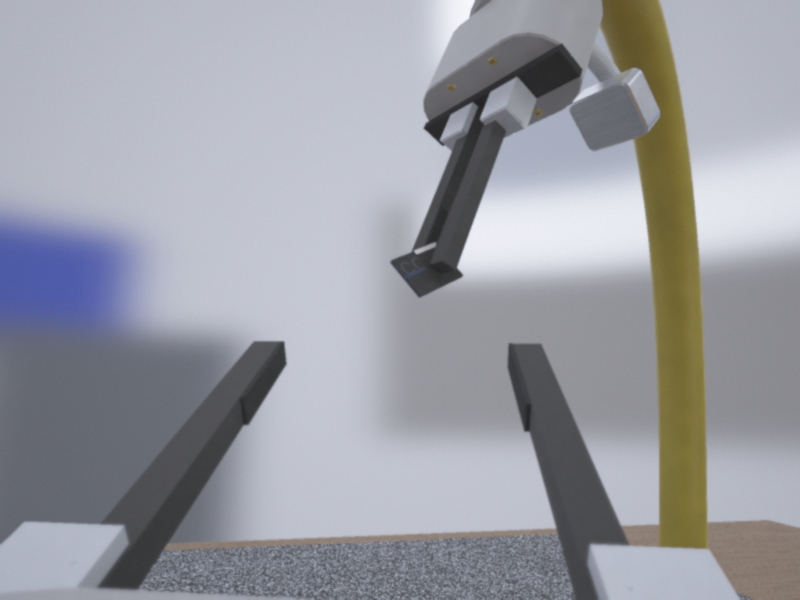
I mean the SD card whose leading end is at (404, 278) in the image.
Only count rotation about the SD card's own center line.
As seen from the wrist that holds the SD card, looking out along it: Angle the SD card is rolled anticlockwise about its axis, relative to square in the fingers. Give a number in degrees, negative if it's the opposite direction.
-32

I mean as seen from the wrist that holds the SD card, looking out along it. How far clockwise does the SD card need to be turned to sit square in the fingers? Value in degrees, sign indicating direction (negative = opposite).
-32

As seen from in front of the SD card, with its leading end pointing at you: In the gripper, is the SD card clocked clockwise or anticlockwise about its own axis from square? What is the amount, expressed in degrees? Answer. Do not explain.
Anticlockwise, 32°
